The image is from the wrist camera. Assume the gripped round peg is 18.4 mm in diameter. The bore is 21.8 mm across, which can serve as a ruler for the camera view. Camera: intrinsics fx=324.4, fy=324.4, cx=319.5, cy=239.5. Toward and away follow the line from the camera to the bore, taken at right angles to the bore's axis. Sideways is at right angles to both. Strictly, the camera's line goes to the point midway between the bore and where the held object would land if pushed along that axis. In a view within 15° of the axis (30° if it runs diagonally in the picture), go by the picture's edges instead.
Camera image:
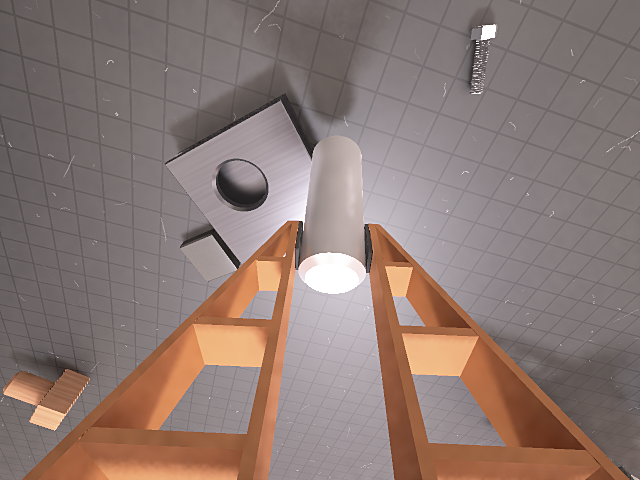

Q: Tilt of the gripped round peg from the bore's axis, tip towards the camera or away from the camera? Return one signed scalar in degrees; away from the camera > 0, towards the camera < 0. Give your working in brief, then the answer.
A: If it were straight, the gripped round peg would be seen about 17° from end-on
It's seen about 35° from end-on
Its tail end leans 35 - 17 = 18° away from the camera, so its tip points towards the camera
Final answer: -18

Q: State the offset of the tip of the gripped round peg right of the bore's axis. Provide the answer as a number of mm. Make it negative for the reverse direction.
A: 32.5

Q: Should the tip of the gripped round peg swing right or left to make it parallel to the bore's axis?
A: Right

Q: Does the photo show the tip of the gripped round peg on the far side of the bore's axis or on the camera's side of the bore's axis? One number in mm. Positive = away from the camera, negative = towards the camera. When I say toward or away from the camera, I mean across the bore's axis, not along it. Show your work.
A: Tip at [336, 154], bore at [240, 186]
Gap along the axis ≈ 6.7 mm
Pushed straight in, it lands at [336, 148]
Its miss has a component of 68.1 px towards the camera
Scale that way ≈ 2.29 px/mm
Offset = 68.1 / 2.29 = 29.7 mm
Final answer: -29.7
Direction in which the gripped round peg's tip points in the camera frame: [0.06, -0.76, 0.64]
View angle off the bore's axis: 27 deg
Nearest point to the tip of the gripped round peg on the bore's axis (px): [236, 192]
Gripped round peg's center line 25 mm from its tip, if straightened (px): [338, 178]
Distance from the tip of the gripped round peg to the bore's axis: 44.0 mm
